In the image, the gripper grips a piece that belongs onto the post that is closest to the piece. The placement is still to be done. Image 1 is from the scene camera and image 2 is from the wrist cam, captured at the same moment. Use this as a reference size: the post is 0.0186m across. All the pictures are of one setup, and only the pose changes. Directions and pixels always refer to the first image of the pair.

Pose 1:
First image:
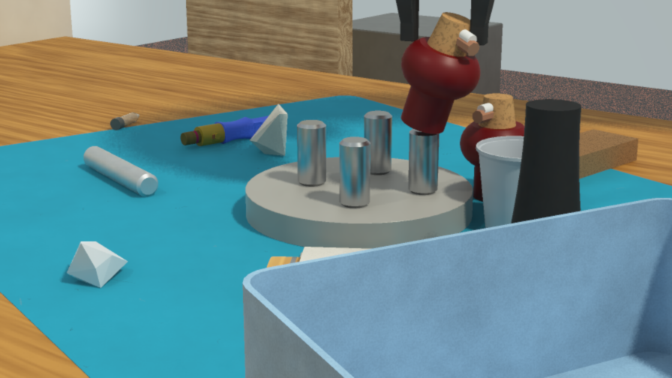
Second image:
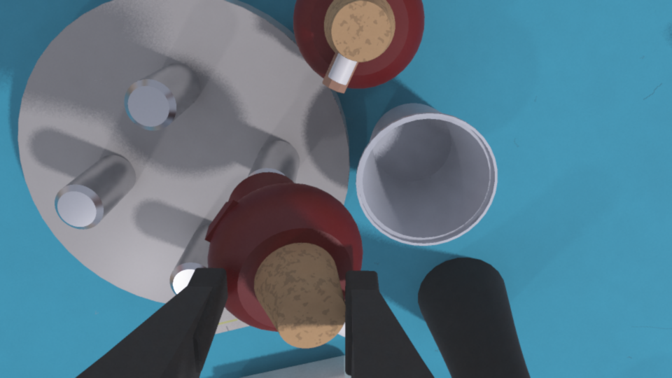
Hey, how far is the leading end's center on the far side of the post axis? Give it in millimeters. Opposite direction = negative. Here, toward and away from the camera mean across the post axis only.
-3.4
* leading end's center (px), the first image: (422, 123)
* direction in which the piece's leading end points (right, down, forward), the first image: [-0.26, 0.87, 0.43]

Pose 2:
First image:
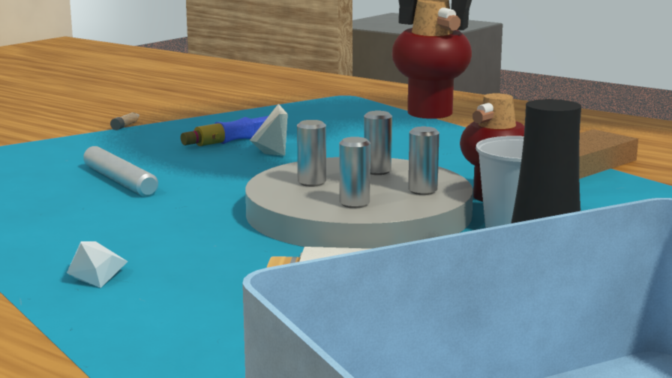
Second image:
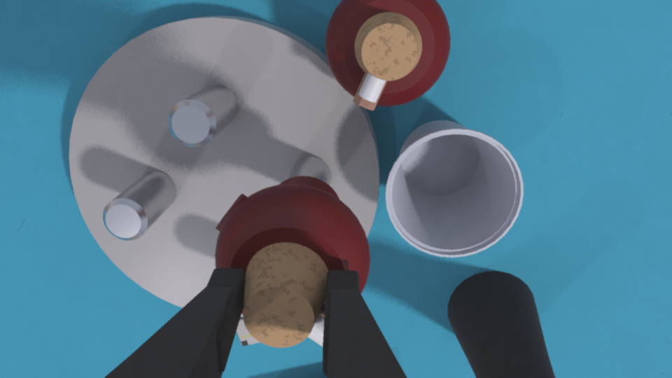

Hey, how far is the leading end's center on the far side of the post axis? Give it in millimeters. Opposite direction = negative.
1.3
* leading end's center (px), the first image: (429, 112)
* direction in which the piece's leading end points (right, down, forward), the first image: [0.00, 0.94, 0.34]

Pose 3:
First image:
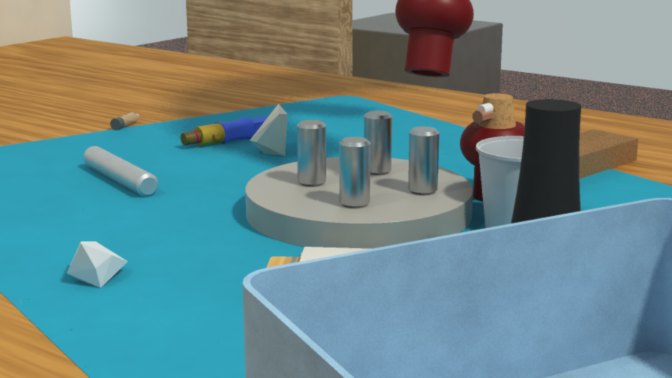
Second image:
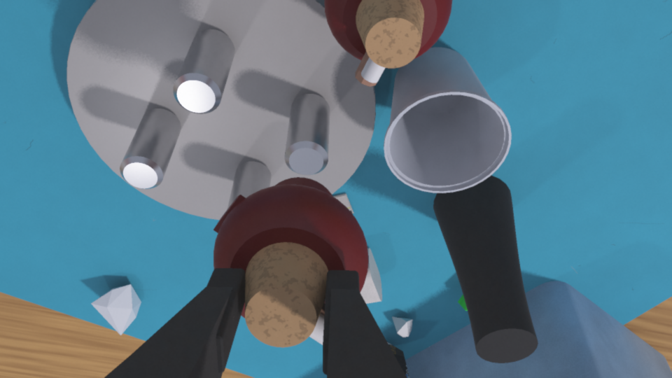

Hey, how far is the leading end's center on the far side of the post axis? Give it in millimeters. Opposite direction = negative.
3.6
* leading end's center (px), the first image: (426, 73)
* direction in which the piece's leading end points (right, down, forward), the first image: [-0.13, 0.99, -0.04]

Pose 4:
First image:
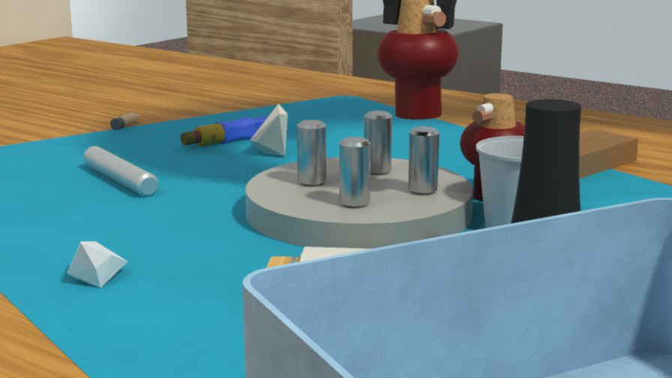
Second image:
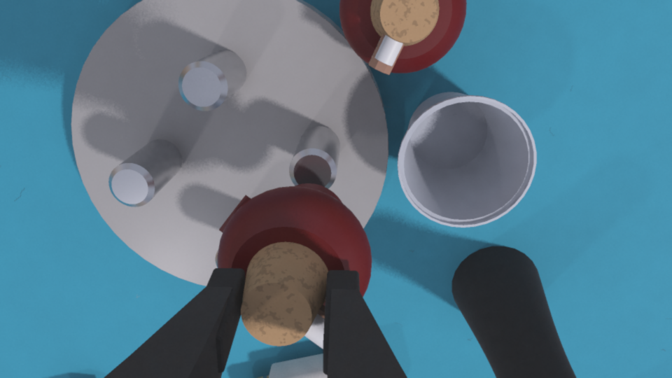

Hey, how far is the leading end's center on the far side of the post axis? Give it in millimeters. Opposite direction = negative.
-13.6
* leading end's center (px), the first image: (418, 115)
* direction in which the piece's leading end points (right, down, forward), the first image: [0.03, 0.97, 0.26]

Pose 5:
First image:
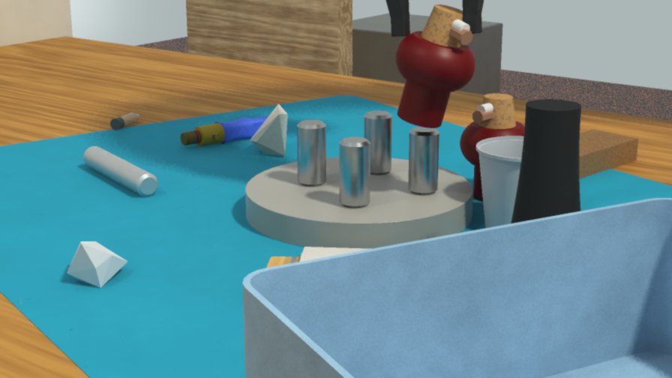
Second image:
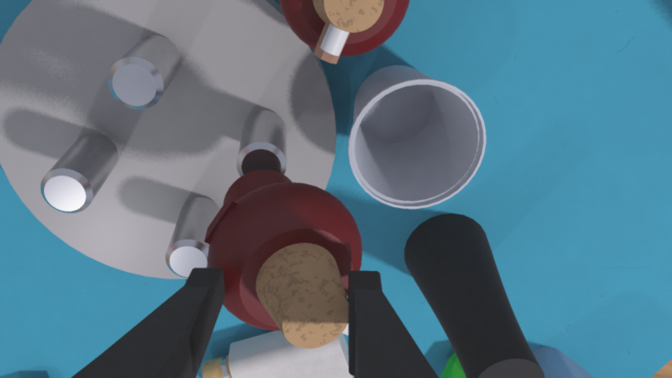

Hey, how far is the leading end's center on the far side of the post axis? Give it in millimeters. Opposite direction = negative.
-10.4
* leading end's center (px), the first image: (419, 119)
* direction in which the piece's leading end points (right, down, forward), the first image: [-0.23, 0.90, 0.37]
